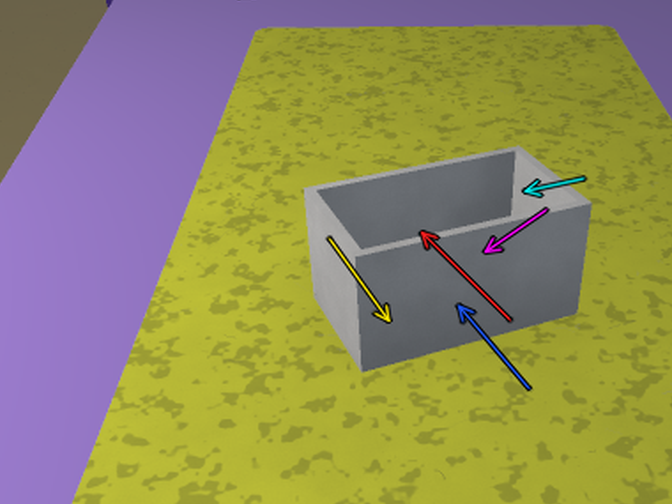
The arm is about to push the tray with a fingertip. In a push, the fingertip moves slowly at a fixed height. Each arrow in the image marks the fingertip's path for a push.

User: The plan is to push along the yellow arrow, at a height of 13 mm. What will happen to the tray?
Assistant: It slides, and turns counterclockwise by about 45° (seen from above).
